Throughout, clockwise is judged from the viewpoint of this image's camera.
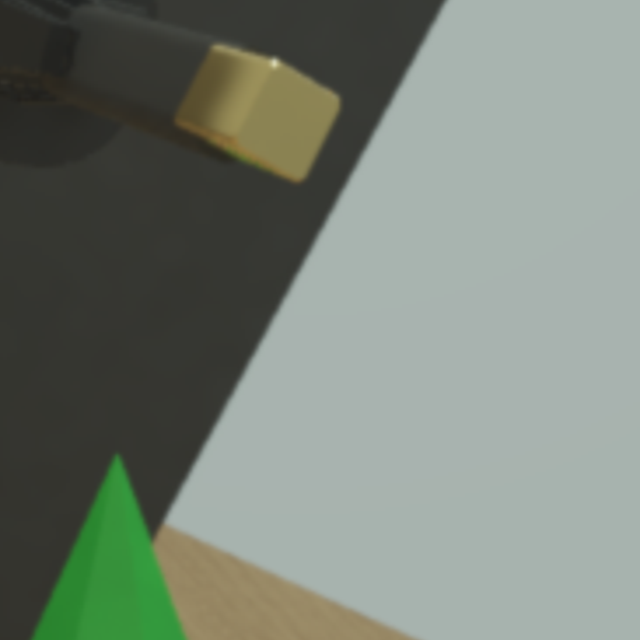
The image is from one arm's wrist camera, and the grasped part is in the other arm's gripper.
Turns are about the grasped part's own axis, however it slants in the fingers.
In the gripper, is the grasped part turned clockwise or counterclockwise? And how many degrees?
clockwise, 13.8°
